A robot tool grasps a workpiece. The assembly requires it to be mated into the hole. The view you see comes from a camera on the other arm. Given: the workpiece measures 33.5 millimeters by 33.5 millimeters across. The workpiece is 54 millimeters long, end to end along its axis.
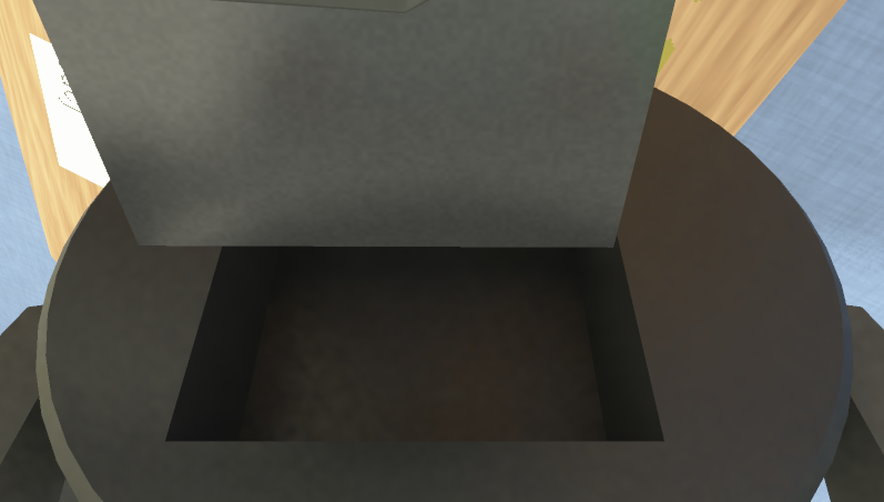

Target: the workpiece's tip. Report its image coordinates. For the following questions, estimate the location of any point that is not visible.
(389,111)
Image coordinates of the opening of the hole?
(420,258)
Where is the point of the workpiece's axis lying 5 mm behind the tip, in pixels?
(386,61)
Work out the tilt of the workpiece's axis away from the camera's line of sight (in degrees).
54°
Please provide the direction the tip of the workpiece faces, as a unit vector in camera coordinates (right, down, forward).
[-0.01, 0.69, 0.73]
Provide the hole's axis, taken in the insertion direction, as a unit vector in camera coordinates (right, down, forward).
[0.00, 0.69, 0.72]
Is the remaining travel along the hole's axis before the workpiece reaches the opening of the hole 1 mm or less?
No
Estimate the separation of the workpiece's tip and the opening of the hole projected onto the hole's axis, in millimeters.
14 mm
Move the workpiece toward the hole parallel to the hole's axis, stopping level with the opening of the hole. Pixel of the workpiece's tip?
(397,230)
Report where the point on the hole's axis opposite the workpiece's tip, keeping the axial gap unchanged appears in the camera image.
(416,139)
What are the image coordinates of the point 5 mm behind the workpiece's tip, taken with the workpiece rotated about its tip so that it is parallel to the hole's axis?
(385,61)
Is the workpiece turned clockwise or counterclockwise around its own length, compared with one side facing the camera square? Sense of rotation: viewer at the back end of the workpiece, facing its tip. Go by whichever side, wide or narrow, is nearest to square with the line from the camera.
Clockwise
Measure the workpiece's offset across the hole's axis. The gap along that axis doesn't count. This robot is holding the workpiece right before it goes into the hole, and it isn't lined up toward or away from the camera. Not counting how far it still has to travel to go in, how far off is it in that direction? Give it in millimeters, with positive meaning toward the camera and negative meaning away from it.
-4 mm
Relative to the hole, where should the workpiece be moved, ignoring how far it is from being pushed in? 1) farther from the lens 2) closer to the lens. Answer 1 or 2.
2
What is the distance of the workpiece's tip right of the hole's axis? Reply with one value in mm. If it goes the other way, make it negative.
-2
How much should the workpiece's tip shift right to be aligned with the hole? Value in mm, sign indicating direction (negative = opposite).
2
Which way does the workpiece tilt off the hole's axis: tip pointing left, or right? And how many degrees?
0°
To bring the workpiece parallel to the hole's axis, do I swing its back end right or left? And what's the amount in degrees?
0°
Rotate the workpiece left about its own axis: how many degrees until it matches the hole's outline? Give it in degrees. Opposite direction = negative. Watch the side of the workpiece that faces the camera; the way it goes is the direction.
0
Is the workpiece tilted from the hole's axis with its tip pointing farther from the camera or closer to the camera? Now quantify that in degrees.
0°
